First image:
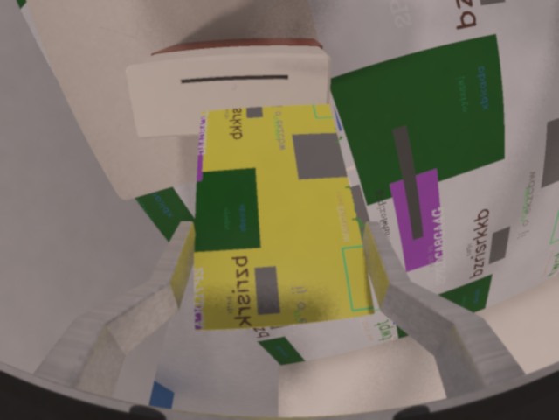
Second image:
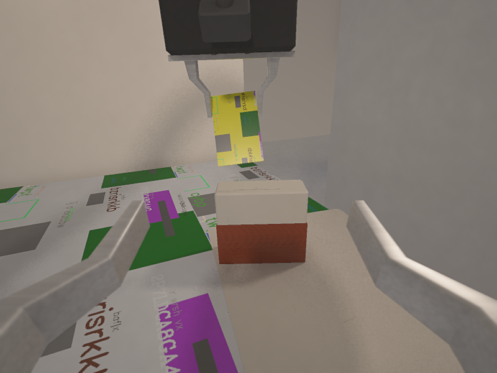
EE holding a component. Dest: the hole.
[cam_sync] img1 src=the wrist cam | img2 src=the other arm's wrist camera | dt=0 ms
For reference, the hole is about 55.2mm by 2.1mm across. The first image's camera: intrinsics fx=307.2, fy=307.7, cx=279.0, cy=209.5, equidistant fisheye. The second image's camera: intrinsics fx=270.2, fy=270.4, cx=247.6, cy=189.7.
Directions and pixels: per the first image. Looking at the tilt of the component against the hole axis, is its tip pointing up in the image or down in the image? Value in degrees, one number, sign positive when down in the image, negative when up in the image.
-27
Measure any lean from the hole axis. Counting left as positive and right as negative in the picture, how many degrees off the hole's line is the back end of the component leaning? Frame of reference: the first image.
-5°
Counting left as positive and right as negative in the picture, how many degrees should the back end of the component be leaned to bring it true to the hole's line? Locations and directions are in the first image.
5°
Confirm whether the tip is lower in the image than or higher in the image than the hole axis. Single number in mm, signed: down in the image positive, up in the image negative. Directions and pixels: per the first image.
+6.3
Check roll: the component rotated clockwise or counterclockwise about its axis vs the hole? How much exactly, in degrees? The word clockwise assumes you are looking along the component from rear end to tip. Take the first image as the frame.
0°
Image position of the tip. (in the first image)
(265, 106)
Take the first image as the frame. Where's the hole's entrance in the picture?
(233, 78)
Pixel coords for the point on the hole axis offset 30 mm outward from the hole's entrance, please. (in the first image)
(223, 93)
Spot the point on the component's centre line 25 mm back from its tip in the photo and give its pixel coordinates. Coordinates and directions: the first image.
(270, 153)
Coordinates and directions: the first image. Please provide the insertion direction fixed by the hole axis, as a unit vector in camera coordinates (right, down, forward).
[0.00, -0.60, 0.80]
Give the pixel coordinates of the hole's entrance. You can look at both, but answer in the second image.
(256, 189)
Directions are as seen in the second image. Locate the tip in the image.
(241, 163)
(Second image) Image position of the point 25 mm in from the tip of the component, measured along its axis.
(238, 142)
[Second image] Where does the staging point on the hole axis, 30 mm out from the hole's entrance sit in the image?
(256, 165)
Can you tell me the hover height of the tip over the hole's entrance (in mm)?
30.2
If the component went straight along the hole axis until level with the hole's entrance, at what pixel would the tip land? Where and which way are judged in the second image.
(241, 187)
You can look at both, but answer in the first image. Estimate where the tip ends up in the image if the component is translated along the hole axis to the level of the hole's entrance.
(268, 89)
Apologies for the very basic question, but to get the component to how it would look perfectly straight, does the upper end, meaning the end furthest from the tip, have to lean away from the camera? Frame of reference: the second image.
No
